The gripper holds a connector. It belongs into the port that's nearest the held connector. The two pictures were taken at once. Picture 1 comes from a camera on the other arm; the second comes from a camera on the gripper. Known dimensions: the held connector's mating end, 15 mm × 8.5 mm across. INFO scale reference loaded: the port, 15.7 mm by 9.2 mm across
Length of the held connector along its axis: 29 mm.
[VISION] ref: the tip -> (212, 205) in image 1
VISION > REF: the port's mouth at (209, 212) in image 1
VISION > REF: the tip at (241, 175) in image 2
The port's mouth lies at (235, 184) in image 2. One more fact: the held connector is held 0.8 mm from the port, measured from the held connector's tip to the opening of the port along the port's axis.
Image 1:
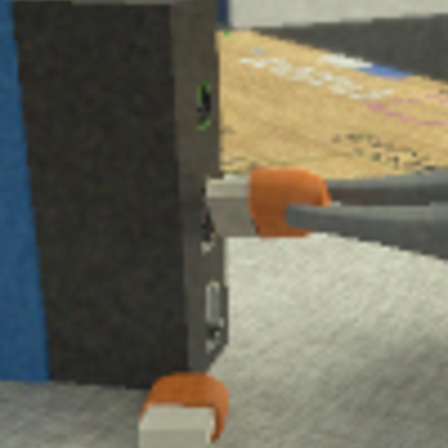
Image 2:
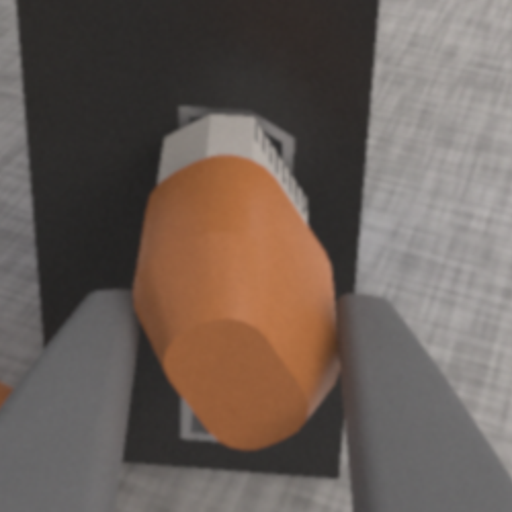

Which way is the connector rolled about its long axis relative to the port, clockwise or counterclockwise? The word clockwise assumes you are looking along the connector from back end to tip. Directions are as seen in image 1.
Counterclockwise
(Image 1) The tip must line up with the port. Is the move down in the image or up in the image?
Down
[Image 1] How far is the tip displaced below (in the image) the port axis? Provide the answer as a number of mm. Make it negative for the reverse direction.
-1.9
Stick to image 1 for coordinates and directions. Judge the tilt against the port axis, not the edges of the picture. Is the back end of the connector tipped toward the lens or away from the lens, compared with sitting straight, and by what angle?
Away from the lens, 3°
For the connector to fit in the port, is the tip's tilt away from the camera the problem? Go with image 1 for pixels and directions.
No
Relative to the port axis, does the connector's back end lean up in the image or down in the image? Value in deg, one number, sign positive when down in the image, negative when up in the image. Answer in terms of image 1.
-5
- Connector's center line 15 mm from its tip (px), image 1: (271, 203)
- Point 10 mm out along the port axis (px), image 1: (247, 215)
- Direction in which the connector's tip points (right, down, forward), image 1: [-0.99, 0.01, 0.11]
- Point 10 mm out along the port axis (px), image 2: (225, 250)
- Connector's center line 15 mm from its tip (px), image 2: (239, 269)
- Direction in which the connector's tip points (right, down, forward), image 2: [0.00, -0.37, 0.93]
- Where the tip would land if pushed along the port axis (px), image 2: (242, 170)
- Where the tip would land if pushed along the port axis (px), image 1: (209, 205)
